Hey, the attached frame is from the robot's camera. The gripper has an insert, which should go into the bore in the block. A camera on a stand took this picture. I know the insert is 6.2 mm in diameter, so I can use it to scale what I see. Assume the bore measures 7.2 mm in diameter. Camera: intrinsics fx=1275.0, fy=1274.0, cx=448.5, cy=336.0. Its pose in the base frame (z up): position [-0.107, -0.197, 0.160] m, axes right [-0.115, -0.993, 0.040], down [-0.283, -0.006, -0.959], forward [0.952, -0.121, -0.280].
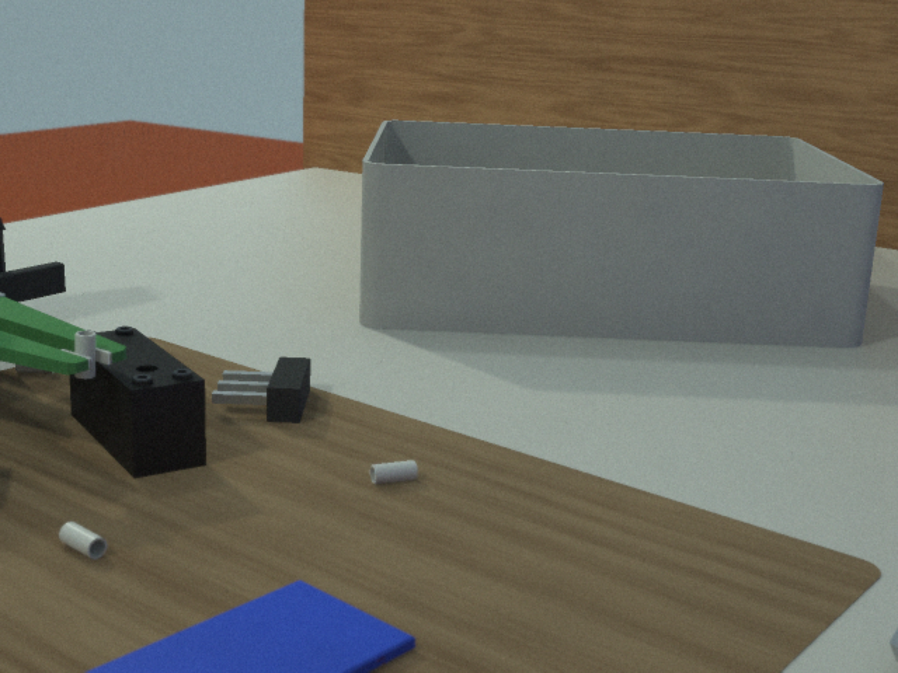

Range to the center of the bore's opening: 42.7 cm
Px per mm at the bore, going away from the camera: 0.9
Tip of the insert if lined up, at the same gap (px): (147, 366)
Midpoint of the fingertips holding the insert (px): (100, 361)
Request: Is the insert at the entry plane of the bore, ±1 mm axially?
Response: Yes
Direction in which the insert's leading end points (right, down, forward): [-0.09, 0.95, 0.29]
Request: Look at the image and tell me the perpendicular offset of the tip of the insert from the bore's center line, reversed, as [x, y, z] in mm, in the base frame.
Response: [9.6, -18.1, 0.0]
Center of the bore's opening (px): (147, 368)
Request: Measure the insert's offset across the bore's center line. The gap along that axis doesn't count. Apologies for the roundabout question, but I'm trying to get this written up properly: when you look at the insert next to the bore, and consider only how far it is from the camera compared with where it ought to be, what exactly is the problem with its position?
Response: It's too close to the camera
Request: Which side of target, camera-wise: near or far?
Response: Near.
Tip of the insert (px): (85, 375)
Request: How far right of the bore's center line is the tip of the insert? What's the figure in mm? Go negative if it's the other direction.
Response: -19.3
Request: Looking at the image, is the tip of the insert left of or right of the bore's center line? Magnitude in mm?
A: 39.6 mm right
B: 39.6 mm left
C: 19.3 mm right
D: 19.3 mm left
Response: D
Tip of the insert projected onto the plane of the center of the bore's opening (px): (85, 377)
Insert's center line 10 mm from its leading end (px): (85, 345)
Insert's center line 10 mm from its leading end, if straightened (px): (83, 345)
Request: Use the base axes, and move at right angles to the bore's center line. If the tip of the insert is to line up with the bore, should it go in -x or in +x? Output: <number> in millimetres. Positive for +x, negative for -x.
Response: +9.6
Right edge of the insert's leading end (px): (95, 375)
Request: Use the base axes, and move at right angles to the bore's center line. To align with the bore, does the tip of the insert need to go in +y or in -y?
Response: -y
